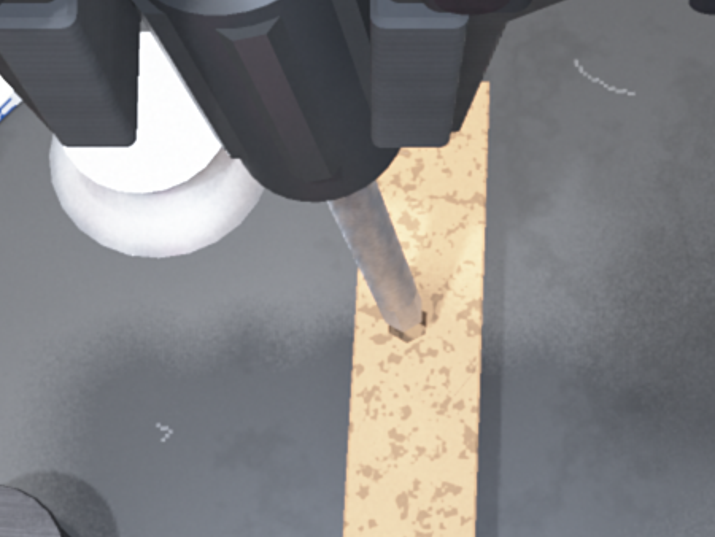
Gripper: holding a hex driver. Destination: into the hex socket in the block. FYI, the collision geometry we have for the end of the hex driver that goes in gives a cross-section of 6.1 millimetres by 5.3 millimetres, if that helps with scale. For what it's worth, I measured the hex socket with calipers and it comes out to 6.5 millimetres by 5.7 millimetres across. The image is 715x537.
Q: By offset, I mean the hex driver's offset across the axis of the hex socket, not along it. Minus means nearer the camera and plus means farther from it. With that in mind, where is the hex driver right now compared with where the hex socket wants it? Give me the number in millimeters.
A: -1.2 mm
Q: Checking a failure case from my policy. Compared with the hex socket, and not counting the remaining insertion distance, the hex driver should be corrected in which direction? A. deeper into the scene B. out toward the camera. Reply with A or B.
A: A
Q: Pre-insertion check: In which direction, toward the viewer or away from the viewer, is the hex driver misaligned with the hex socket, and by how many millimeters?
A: Toward the viewer, 1.2 mm
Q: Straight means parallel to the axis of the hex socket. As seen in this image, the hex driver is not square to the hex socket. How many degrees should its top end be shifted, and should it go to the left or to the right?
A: 7 degrees, to the right
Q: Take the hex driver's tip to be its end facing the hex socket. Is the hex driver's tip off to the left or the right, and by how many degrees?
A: The right, 7°
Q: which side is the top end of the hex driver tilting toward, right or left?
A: left
